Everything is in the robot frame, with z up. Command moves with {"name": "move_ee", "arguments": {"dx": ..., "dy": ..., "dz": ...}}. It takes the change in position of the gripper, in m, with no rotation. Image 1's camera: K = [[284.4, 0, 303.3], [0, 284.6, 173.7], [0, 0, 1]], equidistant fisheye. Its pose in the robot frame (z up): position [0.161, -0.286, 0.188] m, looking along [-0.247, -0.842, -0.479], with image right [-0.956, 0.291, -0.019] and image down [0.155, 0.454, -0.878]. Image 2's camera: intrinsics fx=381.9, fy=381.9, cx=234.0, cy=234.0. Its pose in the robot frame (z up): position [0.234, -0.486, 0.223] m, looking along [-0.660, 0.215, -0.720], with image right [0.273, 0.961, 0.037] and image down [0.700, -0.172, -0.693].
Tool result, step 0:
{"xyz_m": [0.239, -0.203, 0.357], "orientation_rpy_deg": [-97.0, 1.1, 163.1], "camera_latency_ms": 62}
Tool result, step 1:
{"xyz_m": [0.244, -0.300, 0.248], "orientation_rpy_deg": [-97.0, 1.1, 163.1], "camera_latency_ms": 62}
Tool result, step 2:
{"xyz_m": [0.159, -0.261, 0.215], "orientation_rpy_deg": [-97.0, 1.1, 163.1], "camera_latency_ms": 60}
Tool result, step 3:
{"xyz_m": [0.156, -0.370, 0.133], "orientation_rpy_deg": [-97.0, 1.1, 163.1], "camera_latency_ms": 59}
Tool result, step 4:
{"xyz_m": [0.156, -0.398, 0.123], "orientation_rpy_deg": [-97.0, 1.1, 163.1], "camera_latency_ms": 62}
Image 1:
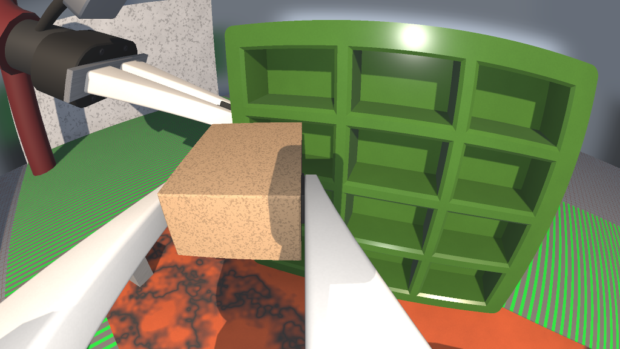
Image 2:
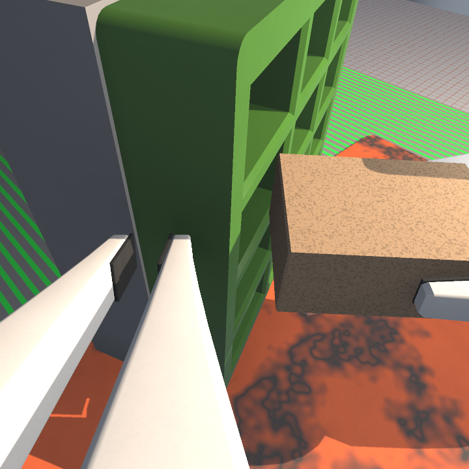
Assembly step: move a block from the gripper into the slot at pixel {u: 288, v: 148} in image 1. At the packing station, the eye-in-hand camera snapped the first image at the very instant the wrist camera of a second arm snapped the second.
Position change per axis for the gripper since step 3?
[0.000, -0.028, -0.010]
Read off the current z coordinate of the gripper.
0.123 m
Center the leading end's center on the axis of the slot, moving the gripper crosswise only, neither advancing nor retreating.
{"name": "move_ee", "arguments": {"dx": -0.012, "dy": 0.010, "dz": -0.003}}
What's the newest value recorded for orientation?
[-97.0, 1.1, 163.1]
